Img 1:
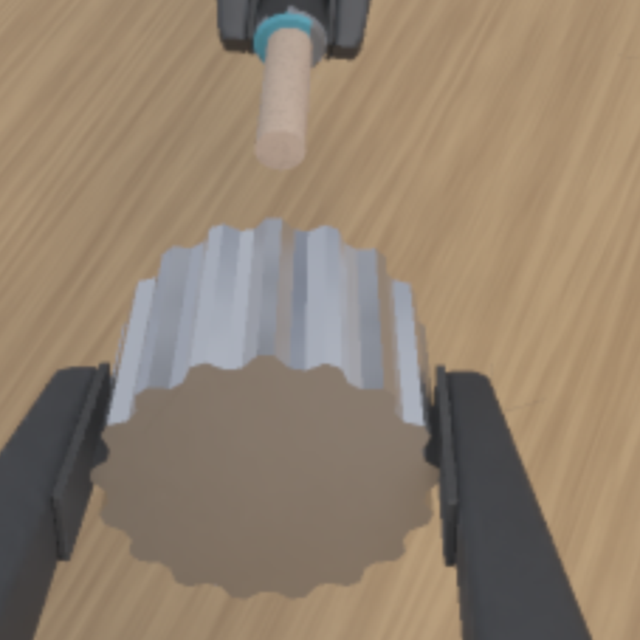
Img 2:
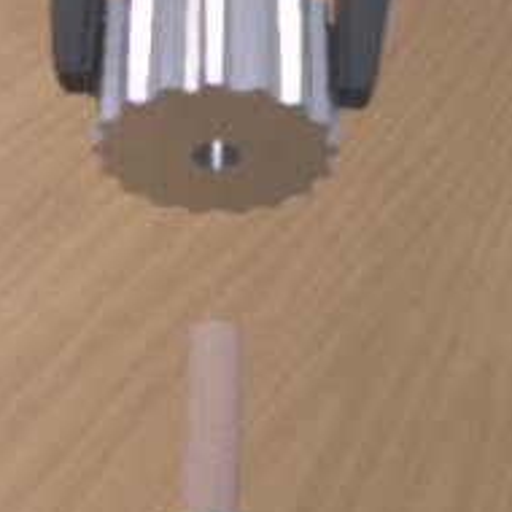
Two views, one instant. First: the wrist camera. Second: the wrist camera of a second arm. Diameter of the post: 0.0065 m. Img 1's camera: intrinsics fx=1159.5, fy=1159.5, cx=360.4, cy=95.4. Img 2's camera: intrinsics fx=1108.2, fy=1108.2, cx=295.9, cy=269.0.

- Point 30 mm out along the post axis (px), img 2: (225, 135)
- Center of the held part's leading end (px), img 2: (216, 155)
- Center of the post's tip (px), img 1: (280, 150)
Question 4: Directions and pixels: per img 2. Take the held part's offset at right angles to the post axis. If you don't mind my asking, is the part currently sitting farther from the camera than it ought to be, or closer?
farther
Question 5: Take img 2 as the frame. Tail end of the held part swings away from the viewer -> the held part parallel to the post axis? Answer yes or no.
Yes
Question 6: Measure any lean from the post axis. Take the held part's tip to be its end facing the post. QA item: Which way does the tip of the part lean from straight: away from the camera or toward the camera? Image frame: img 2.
The tip leans 6° away from the camera.
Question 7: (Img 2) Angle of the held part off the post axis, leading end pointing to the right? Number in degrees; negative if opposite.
2
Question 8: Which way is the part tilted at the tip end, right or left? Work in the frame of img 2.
Right
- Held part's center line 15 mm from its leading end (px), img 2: (217, 63)
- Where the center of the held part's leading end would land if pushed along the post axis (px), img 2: (206, 346)
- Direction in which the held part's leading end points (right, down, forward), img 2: [0.02, 0.90, -0.44]
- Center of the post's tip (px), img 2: (216, 334)
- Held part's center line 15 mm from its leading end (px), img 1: (269, 444)
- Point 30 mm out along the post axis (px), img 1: (263, 328)
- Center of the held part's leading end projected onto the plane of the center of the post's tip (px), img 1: (289, 168)
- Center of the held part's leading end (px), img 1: (275, 340)
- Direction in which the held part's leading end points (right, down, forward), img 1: [-0.03, -0.50, 0.87]
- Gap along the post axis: 28.9 mm
